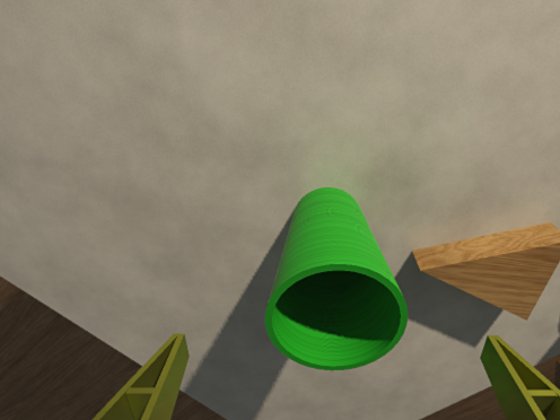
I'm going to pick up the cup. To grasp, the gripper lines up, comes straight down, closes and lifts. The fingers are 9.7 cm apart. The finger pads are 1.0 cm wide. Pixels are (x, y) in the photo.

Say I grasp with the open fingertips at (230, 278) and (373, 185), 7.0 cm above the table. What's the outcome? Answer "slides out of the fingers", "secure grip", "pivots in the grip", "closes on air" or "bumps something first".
slides out of the fingers
